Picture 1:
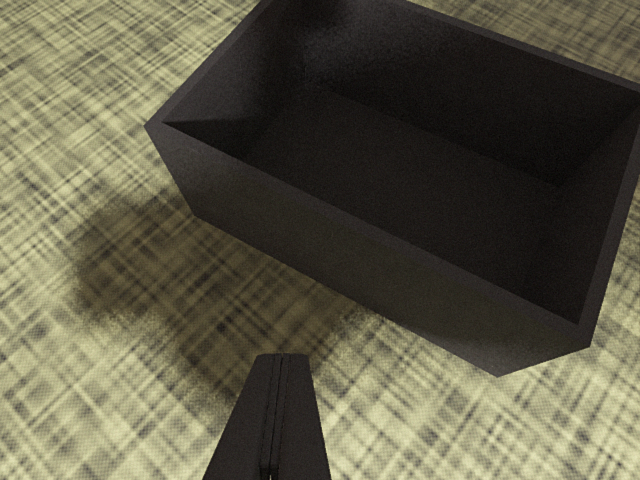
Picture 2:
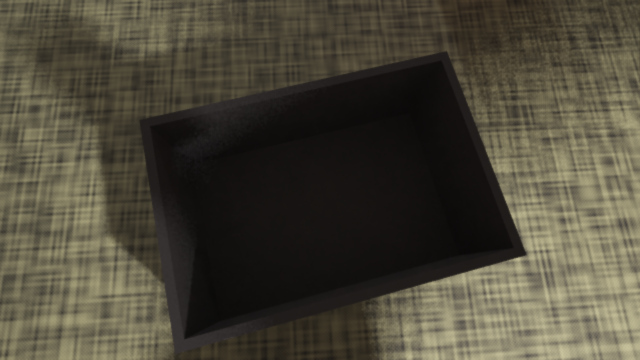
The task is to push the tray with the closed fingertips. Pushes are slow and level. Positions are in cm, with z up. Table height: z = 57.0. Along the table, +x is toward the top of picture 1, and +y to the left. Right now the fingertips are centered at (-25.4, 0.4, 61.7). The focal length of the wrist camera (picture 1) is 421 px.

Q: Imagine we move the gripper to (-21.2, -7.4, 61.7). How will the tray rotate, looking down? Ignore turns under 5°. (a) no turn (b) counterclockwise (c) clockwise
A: b

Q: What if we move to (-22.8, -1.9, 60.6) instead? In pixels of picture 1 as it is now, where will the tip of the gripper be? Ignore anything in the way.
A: (361, 282)

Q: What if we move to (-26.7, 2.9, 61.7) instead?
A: (187, 411)

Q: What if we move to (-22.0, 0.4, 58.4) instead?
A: (293, 281)
